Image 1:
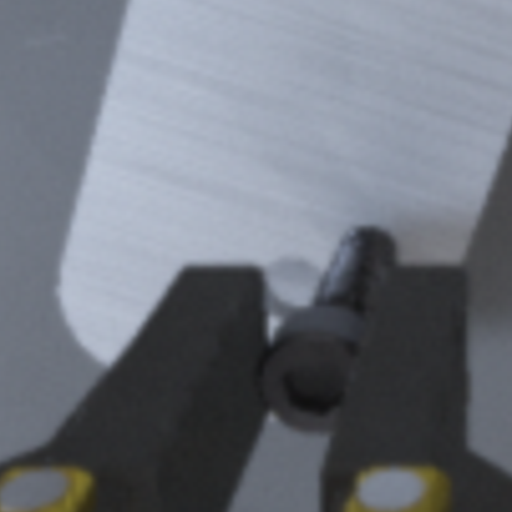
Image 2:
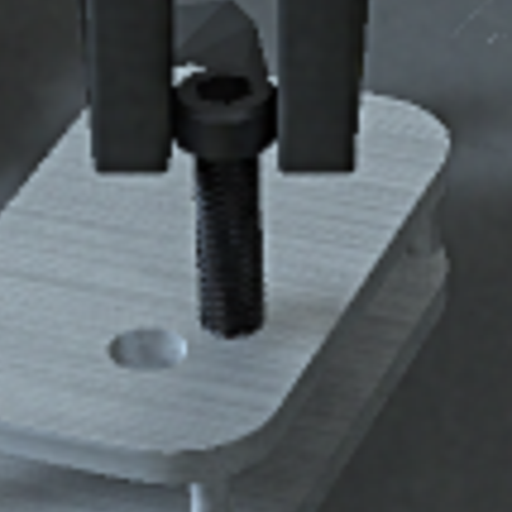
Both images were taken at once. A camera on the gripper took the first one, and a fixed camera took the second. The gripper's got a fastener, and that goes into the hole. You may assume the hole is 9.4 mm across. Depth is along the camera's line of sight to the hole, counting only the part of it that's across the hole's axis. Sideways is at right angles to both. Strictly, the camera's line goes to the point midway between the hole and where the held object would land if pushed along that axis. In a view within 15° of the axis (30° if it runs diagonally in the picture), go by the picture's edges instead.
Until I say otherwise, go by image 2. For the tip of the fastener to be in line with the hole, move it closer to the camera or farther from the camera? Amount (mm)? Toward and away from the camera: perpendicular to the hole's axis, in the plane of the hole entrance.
closer, 5 mm
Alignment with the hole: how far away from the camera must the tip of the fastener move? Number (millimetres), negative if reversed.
-5
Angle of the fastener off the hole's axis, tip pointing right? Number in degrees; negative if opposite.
1
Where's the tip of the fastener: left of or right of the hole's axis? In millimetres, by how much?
right, 10 mm
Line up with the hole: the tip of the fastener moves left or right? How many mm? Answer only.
left, 10 mm
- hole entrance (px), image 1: [293, 290]
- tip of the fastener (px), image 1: [368, 252]
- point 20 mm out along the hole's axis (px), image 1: [254, 372]
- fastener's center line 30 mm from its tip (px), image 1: [318, 378]
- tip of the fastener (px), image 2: [232, 322]
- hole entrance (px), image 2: [147, 349]
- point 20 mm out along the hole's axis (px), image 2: [142, 204]
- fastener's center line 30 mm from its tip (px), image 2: [224, 102]
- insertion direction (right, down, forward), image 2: [0.04, 0.78, 0.62]
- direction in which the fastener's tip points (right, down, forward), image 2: [0.06, 0.78, 0.63]
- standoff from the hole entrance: 0 mm
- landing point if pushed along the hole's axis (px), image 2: [232, 323]
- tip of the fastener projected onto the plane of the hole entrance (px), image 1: [369, 251]
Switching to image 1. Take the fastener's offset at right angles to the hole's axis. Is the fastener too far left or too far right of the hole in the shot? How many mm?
Right, 7 mm
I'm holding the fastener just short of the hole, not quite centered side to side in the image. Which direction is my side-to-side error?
Rightward.
